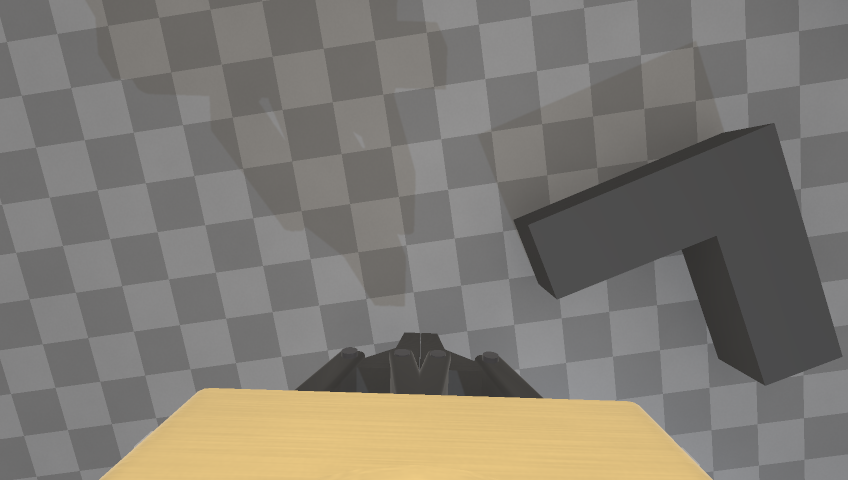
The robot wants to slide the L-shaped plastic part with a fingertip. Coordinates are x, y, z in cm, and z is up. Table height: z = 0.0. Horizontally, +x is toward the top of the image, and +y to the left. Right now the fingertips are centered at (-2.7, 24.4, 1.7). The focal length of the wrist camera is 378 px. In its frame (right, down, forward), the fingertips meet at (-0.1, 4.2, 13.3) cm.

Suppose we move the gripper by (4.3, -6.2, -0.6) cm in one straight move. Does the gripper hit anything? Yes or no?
Yes
